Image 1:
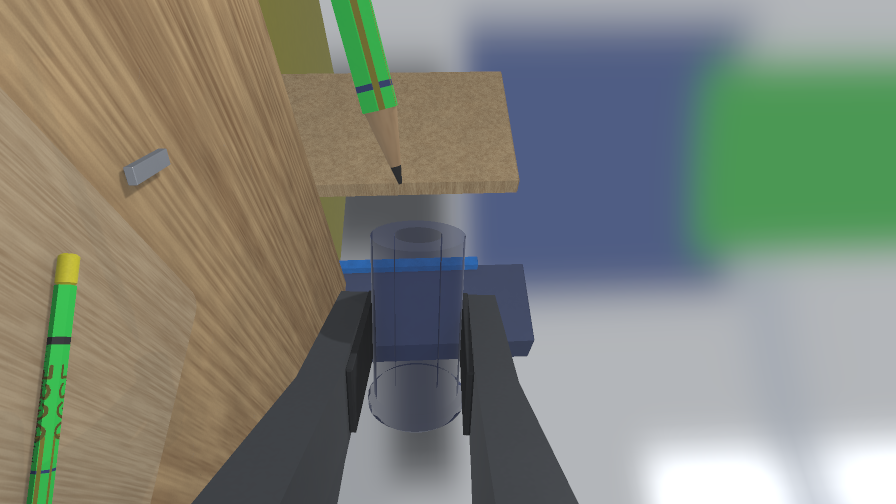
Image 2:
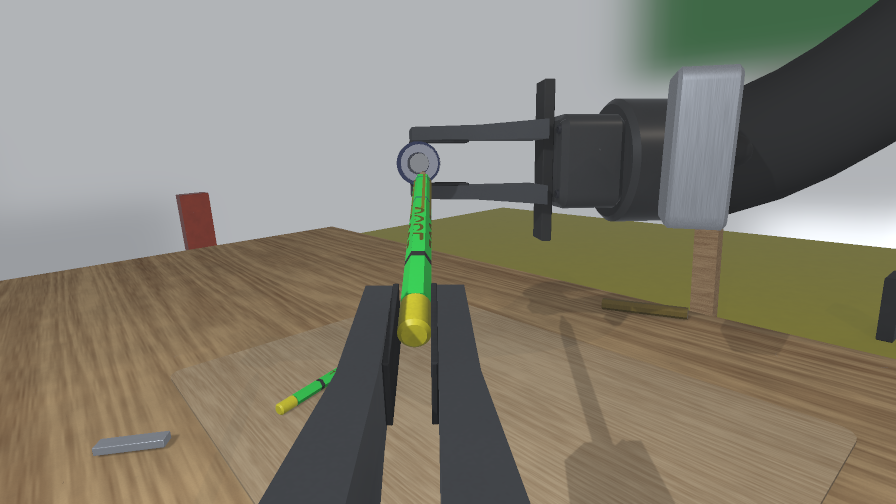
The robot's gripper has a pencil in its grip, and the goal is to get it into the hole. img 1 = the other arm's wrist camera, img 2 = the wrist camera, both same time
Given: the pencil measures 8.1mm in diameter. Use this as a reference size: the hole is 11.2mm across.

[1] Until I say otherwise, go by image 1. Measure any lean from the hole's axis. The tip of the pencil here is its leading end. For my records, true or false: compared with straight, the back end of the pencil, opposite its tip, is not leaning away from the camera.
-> False
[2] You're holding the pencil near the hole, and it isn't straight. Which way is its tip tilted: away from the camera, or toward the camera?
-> toward
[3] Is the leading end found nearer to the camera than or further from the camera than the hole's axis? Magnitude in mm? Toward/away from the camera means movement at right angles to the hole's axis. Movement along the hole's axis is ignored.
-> 2 mm nearer
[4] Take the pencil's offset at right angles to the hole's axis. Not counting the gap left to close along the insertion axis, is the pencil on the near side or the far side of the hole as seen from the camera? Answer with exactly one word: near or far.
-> near
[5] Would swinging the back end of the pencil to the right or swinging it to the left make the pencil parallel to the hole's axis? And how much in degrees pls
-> 15° right
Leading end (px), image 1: (400,183)
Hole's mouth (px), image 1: (418,234)
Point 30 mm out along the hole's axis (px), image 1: (419,98)
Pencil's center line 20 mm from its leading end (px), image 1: (374,88)
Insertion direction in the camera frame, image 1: [-0.03, 0.93, 0.36]
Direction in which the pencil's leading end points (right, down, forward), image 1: [0.22, 0.91, 0.34]
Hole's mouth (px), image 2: (418,163)
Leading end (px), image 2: (423,171)
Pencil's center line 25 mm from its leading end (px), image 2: (422,187)
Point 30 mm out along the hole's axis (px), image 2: (417,163)
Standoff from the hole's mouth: 12 mm
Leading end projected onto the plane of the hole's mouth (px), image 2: (423,171)
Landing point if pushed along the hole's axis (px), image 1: (400,237)
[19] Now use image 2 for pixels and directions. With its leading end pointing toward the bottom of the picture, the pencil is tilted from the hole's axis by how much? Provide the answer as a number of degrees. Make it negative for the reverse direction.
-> -15
